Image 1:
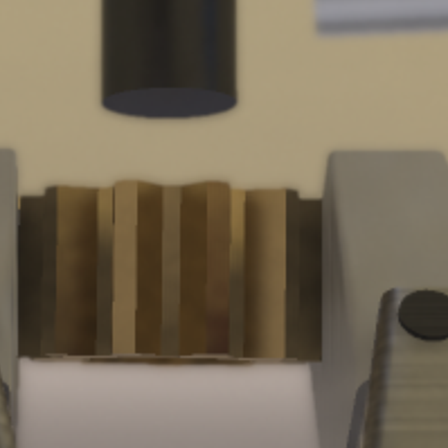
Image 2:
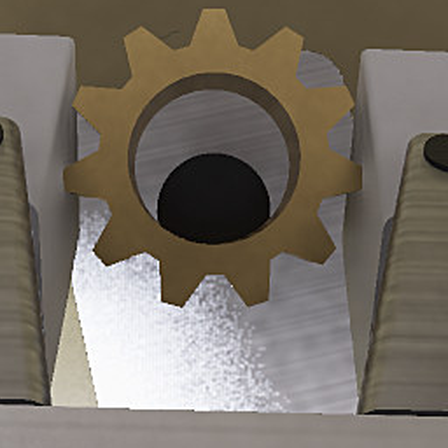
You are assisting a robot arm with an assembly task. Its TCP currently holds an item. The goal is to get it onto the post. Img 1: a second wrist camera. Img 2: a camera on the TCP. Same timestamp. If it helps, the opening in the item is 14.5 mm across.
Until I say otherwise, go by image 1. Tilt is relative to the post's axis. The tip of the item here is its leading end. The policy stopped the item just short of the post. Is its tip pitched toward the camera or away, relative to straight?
Its tip is pitched toward the camera.
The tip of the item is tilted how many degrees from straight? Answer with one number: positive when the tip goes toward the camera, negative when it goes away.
+2.8°
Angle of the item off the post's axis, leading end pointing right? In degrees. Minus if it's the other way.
0.9
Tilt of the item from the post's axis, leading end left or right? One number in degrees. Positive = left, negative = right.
-0.9
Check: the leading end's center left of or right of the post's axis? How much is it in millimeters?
Right, 0.1 mm
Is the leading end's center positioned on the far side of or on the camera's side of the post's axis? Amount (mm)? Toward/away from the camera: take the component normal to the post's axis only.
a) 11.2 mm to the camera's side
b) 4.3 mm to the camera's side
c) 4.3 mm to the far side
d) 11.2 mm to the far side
c
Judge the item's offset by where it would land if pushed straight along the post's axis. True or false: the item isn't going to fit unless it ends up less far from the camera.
True
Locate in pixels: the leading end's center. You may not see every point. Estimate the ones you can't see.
x=170, y=200
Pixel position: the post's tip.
x=169, y=104
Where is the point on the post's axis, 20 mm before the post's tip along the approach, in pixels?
x=170, y=347
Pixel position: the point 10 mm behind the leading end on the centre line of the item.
x=169, y=320
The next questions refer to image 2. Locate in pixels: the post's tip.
x=213, y=209
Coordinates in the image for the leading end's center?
x=212, y=166
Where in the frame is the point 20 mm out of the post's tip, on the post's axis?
x=213, y=216
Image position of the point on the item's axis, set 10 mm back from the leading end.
x=213, y=160
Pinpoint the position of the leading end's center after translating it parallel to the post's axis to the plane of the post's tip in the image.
x=212, y=166
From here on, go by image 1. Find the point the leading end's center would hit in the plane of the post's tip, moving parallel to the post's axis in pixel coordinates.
x=170, y=115
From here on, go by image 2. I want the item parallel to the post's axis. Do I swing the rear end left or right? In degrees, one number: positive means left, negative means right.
0.8
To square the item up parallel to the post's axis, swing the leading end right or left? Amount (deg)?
Right, 0.8 deg
